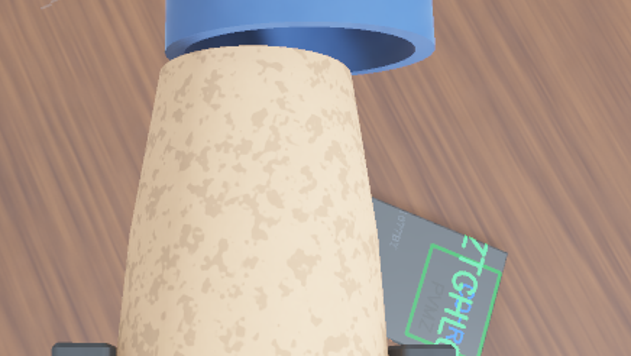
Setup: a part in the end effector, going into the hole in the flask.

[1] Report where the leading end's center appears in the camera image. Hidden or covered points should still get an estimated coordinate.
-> [255, 77]
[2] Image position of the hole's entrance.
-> [299, 54]
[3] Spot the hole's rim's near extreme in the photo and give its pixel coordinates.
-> [302, 26]
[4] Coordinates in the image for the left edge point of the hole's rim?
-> [184, 55]
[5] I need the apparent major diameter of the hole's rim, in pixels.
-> 230 px
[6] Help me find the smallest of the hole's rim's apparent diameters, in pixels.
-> 49 px
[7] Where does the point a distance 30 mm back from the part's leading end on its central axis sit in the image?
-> [253, 298]
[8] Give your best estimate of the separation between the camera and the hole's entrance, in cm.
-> 12.9 cm
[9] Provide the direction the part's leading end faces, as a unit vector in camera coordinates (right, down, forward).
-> [0.00, -0.91, 0.42]
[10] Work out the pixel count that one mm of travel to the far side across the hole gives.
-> 1.4
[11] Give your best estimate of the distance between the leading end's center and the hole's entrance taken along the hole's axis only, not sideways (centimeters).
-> 0.34 cm
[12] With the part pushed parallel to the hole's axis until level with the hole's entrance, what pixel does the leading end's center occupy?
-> [255, 54]
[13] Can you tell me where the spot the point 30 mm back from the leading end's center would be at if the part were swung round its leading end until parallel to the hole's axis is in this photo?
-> [257, 299]
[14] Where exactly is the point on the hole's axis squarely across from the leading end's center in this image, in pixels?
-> [299, 77]
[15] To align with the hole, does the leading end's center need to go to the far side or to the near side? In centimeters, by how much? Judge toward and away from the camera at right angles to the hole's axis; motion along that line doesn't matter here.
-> Far side, 0.05 cm
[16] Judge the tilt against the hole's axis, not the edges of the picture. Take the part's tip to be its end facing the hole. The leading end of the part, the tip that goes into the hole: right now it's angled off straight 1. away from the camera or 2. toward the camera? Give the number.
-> 1
